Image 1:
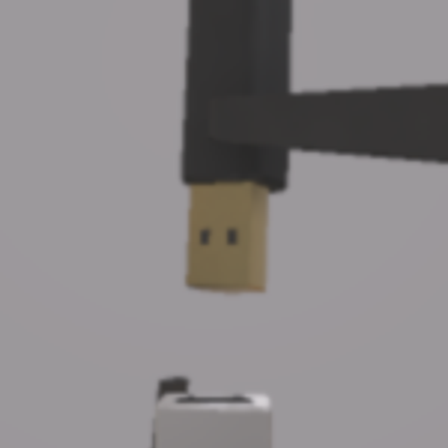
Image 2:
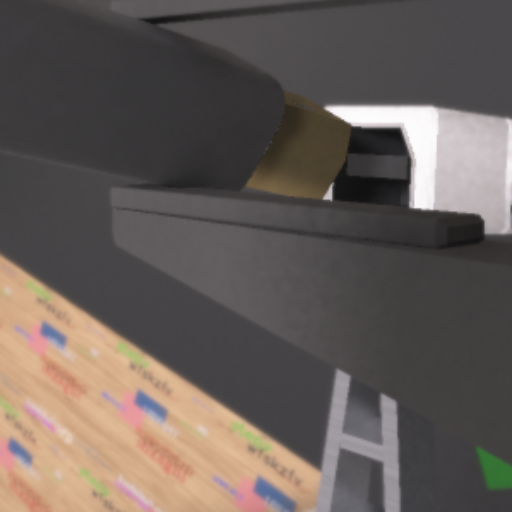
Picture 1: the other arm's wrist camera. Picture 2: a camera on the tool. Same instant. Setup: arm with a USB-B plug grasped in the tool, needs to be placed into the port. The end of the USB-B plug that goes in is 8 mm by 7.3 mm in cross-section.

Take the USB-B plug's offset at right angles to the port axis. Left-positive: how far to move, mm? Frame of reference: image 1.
1.7 mm
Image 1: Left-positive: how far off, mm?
-1.7 mm
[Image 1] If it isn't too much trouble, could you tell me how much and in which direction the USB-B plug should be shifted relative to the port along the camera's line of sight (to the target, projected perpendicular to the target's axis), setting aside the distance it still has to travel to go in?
1.1 mm toward the camera
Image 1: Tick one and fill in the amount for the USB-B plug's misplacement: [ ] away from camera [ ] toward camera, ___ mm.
Away from camera, 1.1 mm
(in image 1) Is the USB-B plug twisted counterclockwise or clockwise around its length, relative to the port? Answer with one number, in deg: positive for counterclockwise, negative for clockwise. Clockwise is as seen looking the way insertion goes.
-26
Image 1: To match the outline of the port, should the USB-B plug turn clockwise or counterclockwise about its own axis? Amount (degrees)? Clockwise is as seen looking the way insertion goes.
26° counterclockwise
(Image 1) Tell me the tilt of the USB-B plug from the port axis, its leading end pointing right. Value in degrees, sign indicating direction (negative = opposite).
-1
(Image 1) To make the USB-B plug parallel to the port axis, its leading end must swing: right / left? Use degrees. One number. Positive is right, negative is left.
+1
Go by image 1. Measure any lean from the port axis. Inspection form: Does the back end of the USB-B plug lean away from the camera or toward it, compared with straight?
The back end leans 6° away from the camera.
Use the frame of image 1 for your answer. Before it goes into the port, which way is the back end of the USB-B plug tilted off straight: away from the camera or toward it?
The back end is tilted 6° away from the camera.
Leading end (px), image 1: (230, 290)
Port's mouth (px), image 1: (214, 399)
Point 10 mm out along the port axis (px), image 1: (215, 308)
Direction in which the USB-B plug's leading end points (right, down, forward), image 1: [-0.04, 0.96, -0.28]
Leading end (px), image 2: (309, 146)
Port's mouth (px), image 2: (371, 165)
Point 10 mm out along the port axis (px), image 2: (306, 159)
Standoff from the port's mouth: 0.0120 m
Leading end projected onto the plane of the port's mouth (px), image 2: (387, 154)
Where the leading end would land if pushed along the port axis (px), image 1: (229, 399)
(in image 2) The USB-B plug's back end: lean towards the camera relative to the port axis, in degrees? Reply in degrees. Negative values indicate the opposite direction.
+1
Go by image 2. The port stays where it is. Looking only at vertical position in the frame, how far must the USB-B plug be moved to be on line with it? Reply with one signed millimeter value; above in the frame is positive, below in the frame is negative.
-1.2 mm
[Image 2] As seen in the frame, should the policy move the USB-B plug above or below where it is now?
Below
